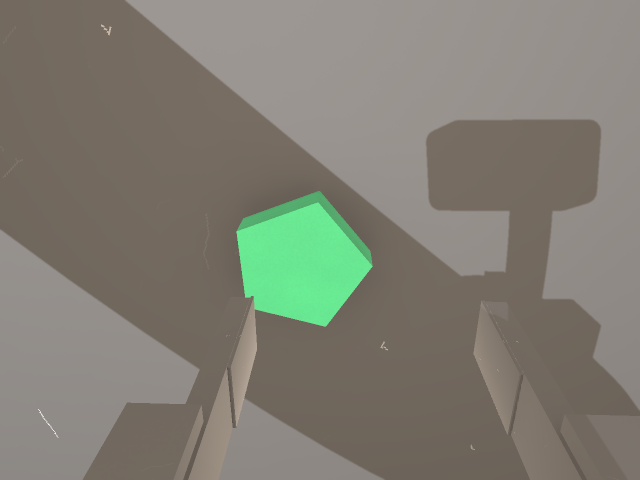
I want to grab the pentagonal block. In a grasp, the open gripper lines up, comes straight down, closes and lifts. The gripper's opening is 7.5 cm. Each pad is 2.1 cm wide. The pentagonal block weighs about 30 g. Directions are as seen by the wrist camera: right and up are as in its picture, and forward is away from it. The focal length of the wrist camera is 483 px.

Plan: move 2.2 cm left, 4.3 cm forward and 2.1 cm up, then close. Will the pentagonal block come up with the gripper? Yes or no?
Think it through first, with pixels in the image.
Open fingertips: (218, 256) and (393, 259)
Their height above the table: 0.9 cm
Way in: clear.
The fingers overlap it by 0.6 cm from their tips.
Width at the pads: 5.5 cm
Once gripped, the pads press on it head-on.
Weight: about 30 g
Center of mass: (301, 260), 0.3 cm horizontally from the middle of where it's gripped
The pads can hold that.
Answer: Yes

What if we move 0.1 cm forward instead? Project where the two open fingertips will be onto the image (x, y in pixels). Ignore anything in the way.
(256, 323) and (475, 328)

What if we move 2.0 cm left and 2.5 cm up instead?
(196, 249) and (417, 252)

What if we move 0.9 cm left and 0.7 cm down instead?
(228, 343) and (449, 348)
